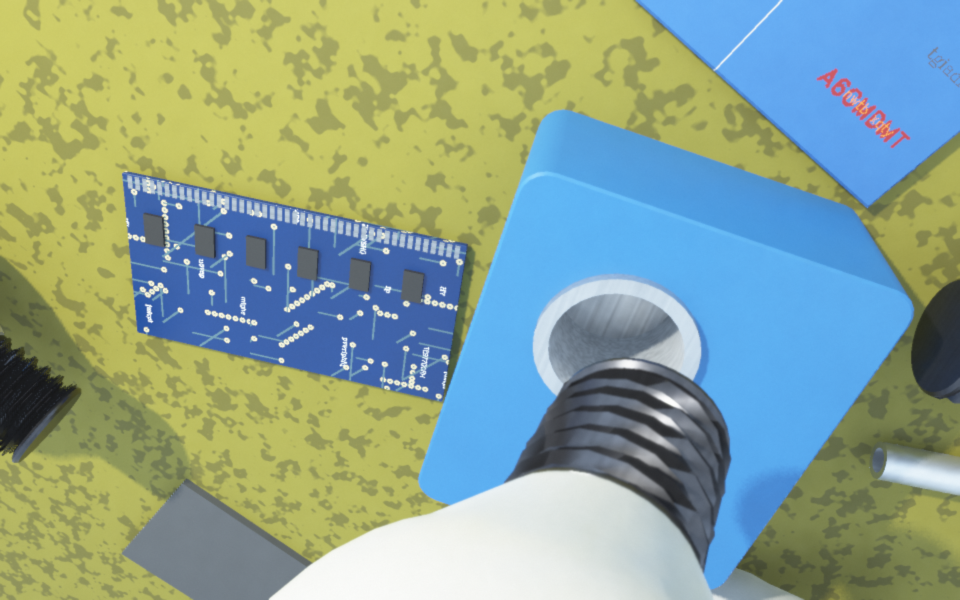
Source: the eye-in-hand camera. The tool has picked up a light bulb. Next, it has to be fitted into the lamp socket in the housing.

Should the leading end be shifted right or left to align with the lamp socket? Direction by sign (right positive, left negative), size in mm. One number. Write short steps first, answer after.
Leading end at (640, 430), lamp socket at (615, 352)
Gap along the axis ≈ 40.7 mm
Pushed straight in, it lands at (637, 292)
Its miss has a component of 22.0 px right
Scale that way ≈ 5.29 px/mm
Offset = 22.0 / 5.29 = 4.2 mm
Answer: -4.2
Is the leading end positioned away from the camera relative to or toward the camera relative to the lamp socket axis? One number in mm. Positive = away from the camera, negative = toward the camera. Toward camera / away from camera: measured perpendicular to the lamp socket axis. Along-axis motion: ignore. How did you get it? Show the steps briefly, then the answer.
Leading end at (640, 430), lamp socket at (615, 352)
Gap along the axis ≈ 40.7 mm
Pushed straight in, it lands at (637, 292)
Its miss has a component of 60.5 px toward the camera
Scale that way ≈ 4.45 px/mm
Offset = 60.5 / 4.45 = 13.6 mm
Answer: -13.6
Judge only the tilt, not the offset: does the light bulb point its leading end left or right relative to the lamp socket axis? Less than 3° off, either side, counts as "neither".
Right
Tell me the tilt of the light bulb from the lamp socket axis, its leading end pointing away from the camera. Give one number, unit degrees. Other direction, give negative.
+2
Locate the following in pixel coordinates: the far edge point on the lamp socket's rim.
(615, 406)
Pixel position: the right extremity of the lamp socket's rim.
(684, 353)
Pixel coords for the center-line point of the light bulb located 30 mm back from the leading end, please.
(577, 587)
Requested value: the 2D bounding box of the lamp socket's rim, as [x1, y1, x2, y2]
[548, 293, 684, 406]
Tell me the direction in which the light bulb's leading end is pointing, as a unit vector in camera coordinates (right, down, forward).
[0.40, -0.45, 0.80]
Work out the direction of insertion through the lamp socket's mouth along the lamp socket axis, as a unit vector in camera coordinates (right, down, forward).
[0.17, -0.49, 0.85]
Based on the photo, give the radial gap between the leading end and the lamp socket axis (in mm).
14.2 mm
